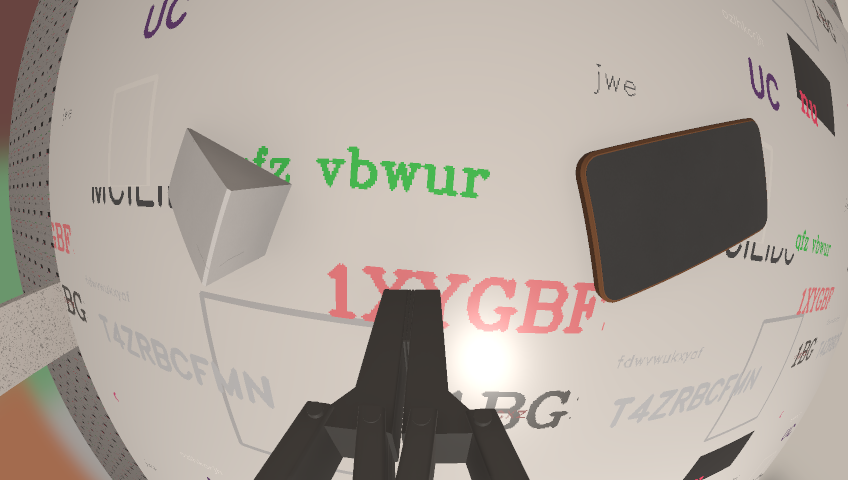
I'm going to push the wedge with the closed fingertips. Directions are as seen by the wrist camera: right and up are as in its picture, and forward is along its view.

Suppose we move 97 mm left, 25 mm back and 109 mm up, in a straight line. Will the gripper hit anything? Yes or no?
Yes
